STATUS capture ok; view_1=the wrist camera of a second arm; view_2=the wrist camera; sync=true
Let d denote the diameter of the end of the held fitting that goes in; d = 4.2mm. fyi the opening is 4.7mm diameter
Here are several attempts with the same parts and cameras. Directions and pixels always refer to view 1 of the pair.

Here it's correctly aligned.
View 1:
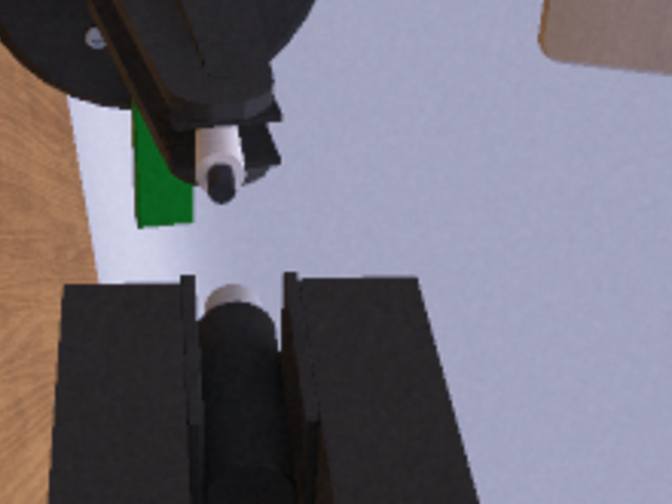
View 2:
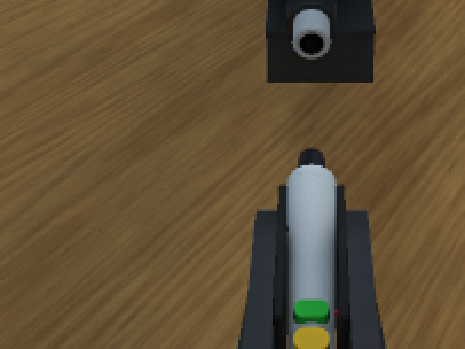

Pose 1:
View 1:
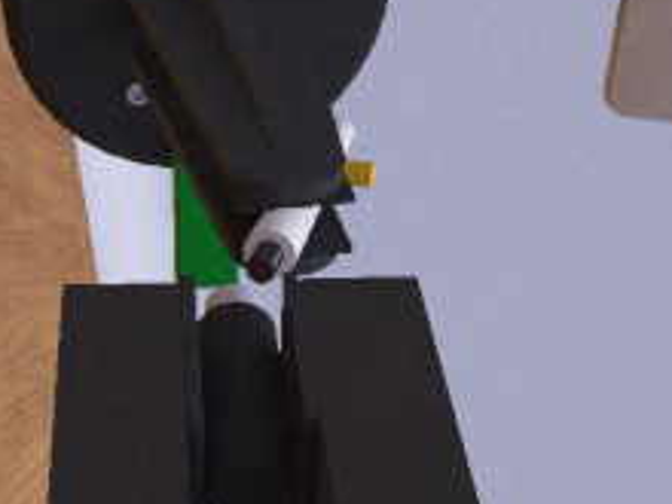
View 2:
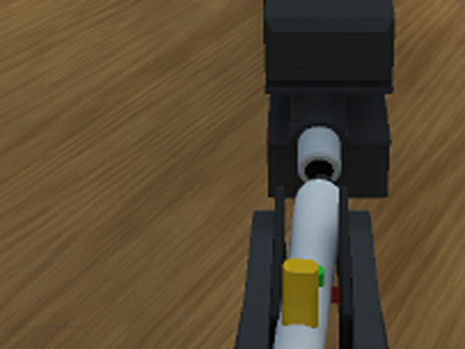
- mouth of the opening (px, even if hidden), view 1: [232, 305]
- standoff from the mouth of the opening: 7.2 mm

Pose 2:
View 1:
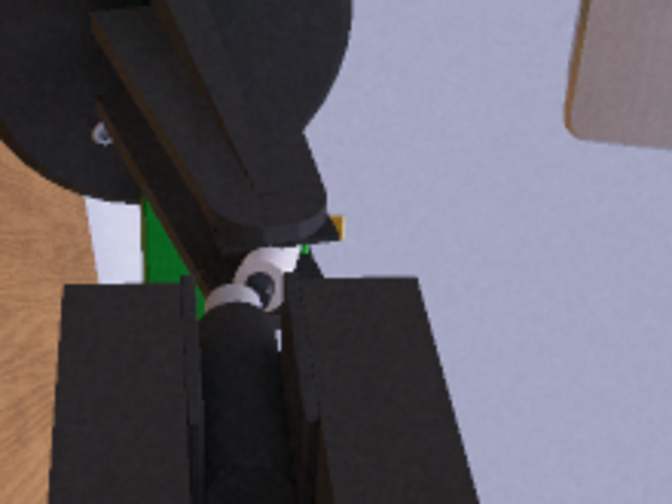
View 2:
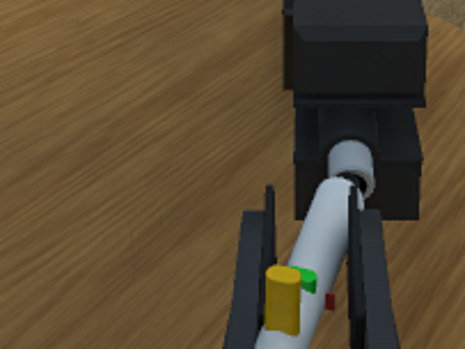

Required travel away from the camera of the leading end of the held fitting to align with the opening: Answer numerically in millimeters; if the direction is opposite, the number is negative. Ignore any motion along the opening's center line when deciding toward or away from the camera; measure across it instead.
-1.3
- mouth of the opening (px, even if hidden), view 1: [232, 305]
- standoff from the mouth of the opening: 2.7 mm

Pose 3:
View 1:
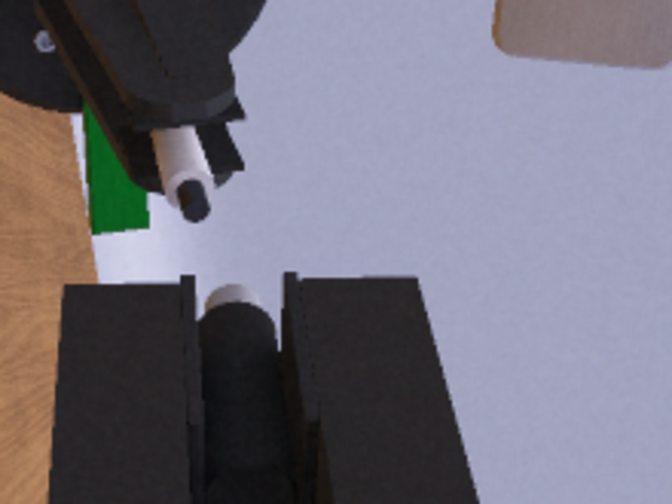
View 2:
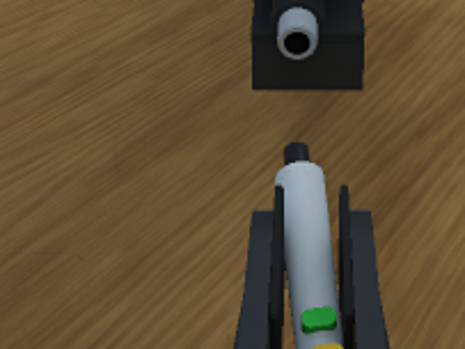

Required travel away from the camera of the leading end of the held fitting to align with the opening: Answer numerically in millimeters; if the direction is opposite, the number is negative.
+0.5
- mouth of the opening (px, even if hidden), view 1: [232, 305]
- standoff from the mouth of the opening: 22.8 mm

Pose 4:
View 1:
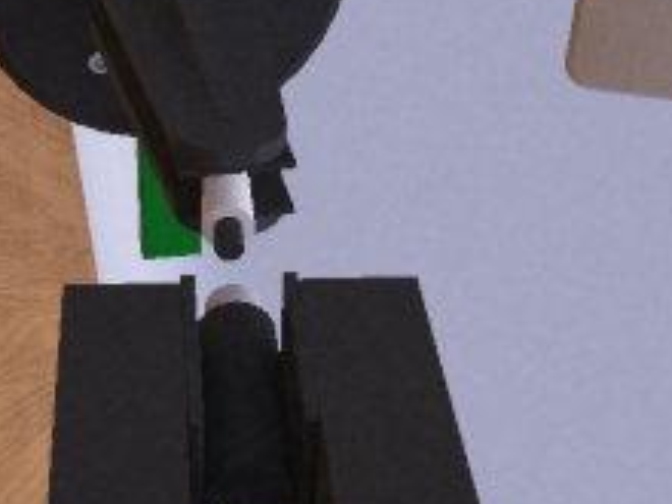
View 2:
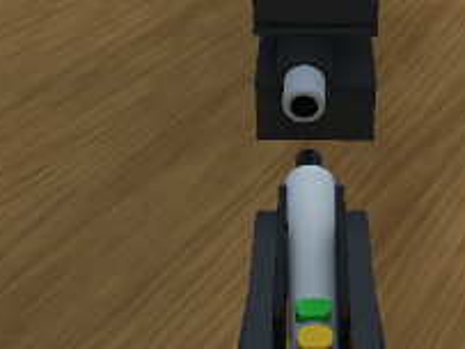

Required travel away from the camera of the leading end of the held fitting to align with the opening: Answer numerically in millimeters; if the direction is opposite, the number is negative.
+1.0
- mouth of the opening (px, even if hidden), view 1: [232, 305]
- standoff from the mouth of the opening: 11.5 mm
